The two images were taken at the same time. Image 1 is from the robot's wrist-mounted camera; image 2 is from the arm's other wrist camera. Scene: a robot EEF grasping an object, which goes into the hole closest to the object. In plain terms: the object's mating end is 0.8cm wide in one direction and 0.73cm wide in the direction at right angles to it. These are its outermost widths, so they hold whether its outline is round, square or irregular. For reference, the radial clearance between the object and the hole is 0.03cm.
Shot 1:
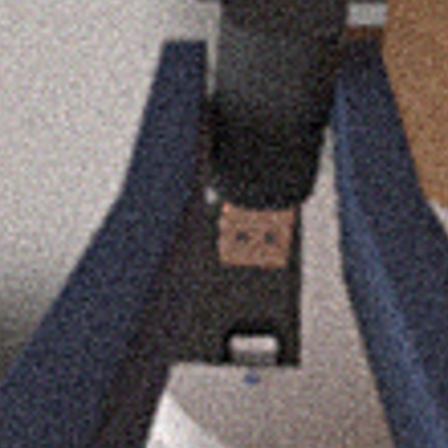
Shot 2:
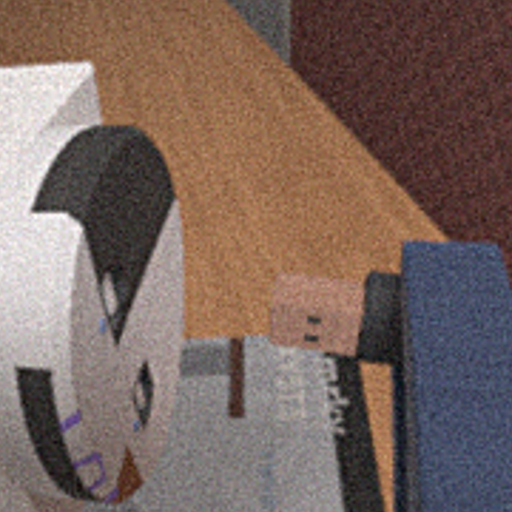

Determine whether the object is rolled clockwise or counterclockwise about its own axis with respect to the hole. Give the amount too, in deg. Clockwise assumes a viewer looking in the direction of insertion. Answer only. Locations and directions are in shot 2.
2° counterclockwise

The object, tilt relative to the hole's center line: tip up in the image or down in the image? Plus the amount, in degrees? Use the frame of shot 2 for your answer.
5° up

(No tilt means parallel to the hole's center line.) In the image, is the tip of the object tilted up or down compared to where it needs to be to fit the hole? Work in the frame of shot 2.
up

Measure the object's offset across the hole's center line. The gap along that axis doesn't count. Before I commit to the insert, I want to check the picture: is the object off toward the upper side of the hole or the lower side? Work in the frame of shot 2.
It's off toward the lower side in the picture.

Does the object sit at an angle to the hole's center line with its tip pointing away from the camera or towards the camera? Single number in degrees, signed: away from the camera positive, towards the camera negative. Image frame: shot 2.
-3

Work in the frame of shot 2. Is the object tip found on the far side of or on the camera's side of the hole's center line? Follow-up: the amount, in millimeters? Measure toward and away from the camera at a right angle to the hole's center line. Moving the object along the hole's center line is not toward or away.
1 mm to the camera's side

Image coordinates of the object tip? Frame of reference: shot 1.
[252, 243]

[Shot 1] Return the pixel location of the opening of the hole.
[253, 341]

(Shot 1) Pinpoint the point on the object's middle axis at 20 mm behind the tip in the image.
[268, 130]

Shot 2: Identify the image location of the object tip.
[273, 304]

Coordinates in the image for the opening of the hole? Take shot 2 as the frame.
[115, 292]

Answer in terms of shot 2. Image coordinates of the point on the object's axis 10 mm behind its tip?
[346, 314]

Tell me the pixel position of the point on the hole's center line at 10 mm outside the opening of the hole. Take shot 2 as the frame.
[181, 295]

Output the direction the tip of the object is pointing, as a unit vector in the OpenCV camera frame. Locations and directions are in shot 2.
[-0.98, -0.13, -0.12]

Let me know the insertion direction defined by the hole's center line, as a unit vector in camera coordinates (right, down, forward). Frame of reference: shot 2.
[-1.00, -0.04, -0.08]

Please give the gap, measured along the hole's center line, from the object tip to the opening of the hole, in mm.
23

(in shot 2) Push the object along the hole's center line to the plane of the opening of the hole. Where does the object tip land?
[113, 297]

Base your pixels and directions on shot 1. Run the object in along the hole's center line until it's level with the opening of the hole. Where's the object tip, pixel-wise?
[253, 347]
